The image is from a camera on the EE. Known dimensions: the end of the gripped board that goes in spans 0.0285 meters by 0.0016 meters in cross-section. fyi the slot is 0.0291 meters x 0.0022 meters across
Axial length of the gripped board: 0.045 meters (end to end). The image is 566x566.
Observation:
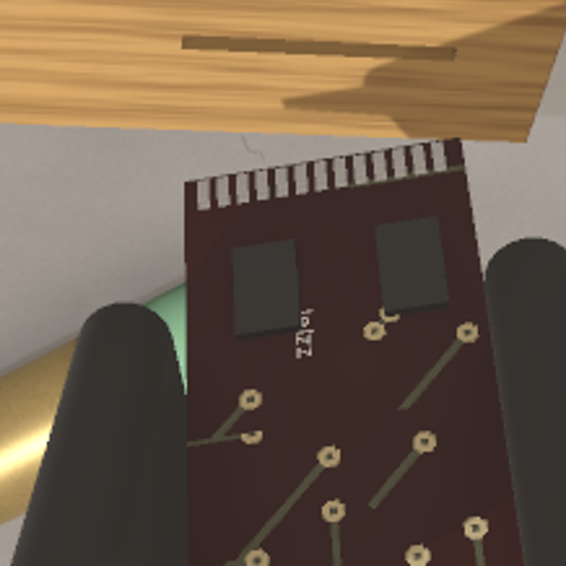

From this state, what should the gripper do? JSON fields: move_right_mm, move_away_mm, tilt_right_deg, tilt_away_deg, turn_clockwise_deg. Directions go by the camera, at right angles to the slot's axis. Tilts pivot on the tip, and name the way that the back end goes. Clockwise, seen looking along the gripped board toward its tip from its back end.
{"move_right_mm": 0.8, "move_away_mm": -4.1, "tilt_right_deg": 0, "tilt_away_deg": 0, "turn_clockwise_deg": 18}
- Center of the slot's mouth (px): [320, 48]
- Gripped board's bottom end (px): [322, 162]
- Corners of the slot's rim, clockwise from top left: [182, 34], [457, 47], [453, 61], [180, 49]
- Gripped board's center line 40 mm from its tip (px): [354, 535]
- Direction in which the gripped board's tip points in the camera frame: [-0.08, -0.70, 0.71]

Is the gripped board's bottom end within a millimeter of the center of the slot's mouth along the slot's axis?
No
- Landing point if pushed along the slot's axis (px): [315, 74]
